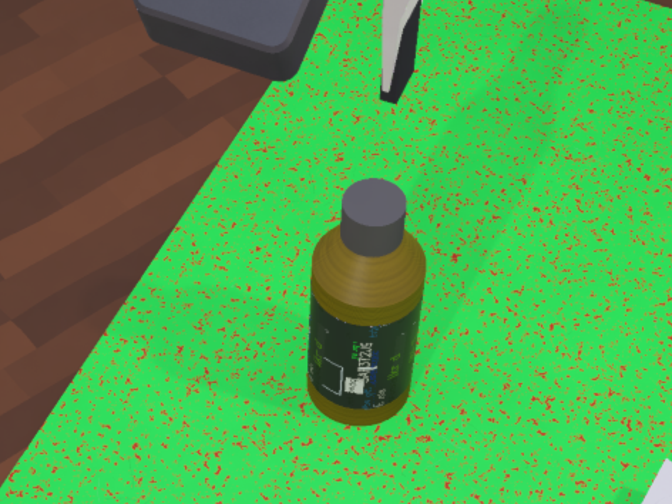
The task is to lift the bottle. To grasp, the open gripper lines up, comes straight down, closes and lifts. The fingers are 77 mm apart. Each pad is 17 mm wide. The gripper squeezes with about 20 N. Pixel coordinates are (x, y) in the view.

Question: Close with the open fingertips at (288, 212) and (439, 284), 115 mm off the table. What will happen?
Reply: It's held firmly, and lifts cleanly.
